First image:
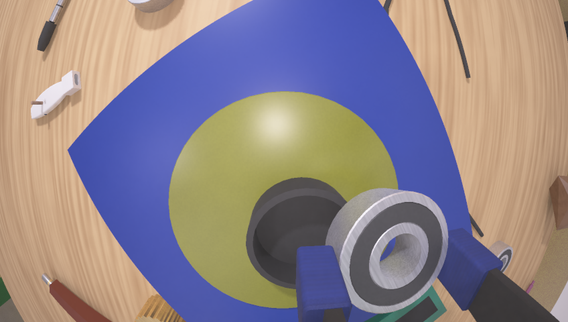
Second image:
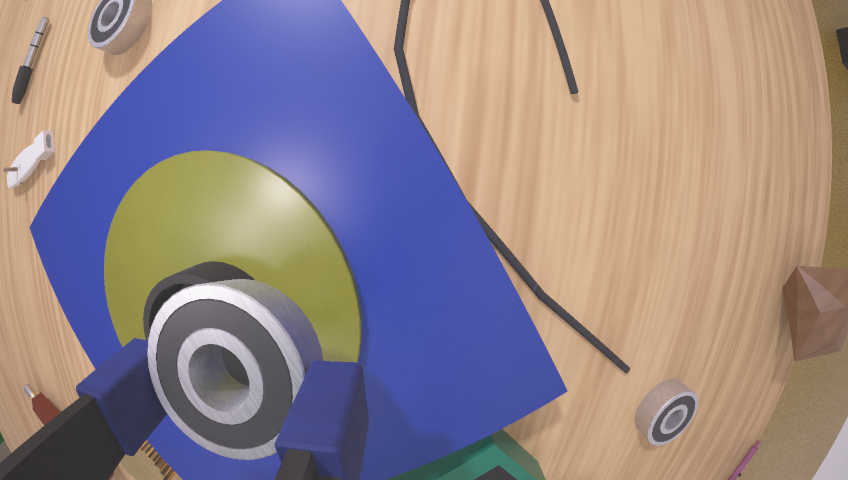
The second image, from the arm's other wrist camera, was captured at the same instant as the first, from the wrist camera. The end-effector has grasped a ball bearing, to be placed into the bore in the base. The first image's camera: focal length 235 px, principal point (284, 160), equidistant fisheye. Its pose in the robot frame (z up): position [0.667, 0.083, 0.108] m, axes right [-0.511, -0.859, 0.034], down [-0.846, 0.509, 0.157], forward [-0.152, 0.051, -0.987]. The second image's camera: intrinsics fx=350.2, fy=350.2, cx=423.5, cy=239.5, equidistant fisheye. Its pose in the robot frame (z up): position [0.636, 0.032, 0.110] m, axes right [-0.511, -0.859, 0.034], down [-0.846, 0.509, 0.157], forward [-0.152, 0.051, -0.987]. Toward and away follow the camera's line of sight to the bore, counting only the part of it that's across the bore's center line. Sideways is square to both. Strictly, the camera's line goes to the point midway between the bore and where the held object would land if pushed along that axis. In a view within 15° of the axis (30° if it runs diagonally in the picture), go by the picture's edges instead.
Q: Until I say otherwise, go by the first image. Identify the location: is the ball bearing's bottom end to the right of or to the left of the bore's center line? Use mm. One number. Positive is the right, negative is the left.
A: 18.9
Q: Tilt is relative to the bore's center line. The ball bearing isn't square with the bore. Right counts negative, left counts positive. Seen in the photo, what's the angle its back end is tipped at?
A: -8°
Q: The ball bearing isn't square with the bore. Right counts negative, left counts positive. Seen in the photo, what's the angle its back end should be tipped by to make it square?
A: 8°
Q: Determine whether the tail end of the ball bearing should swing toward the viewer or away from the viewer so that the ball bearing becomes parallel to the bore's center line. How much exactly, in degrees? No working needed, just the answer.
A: away, 9°
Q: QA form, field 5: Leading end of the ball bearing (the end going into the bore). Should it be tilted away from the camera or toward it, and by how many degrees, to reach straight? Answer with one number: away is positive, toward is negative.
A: -9°
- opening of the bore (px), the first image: (305, 244)
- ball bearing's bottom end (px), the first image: (377, 243)
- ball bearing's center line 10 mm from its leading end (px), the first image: (395, 254)
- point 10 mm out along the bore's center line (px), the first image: (309, 262)
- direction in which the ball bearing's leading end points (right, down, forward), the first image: [-0.07, 0.04, 1.00]
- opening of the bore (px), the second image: (197, 347)
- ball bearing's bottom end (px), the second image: (247, 358)
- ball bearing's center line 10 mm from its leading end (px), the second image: (224, 374)
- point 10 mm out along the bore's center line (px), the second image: (174, 366)
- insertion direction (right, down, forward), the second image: [-0.03, -0.16, 0.99]
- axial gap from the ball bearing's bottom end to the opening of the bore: 9.4 mm
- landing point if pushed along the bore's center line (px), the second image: (265, 338)
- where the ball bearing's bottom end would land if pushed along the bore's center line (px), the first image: (366, 229)
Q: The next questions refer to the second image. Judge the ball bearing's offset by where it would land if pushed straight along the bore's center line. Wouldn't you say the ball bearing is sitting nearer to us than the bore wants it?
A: Yes
